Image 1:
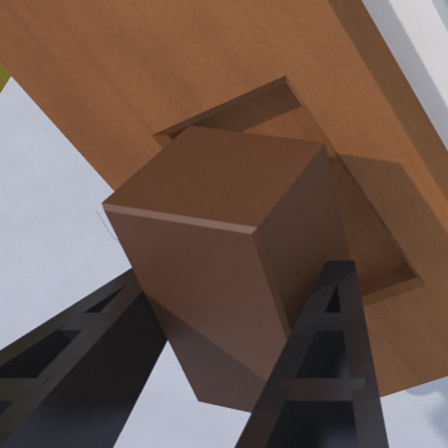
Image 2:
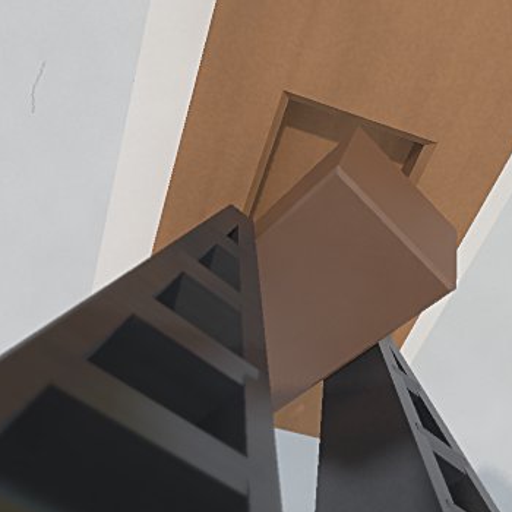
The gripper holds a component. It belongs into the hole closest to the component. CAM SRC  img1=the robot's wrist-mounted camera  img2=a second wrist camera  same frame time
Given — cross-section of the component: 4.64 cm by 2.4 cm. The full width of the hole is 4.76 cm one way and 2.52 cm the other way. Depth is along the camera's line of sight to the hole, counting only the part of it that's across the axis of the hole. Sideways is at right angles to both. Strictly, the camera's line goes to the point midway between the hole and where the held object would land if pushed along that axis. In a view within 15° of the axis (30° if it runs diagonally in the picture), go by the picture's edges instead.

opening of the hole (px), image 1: (298, 215)
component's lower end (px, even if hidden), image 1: (288, 237)
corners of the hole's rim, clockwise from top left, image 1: (163, 139), (283, 86), (416, 282), (310, 319)
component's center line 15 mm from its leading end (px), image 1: (242, 300)
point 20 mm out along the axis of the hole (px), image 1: (262, 287)
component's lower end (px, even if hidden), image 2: (312, 258)
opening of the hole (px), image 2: (311, 239)
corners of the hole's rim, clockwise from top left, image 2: (288, 101), (426, 148), (328, 347), (214, 317)
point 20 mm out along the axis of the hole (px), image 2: (314, 301)
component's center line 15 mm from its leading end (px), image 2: (293, 300)
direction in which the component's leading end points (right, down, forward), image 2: [0.23, -0.48, 0.85]
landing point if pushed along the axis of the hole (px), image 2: (311, 240)
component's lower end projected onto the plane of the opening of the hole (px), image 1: (298, 216)
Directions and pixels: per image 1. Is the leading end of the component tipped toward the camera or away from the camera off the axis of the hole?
toward
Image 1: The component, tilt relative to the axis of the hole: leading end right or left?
right
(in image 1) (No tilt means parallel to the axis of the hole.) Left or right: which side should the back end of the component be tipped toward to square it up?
Right
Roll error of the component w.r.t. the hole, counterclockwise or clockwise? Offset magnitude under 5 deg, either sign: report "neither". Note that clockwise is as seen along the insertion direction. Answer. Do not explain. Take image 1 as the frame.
clockwise
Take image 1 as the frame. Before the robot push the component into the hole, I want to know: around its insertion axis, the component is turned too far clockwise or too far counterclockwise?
Too far clockwise
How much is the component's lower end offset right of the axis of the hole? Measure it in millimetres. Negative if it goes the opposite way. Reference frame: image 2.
-0.1
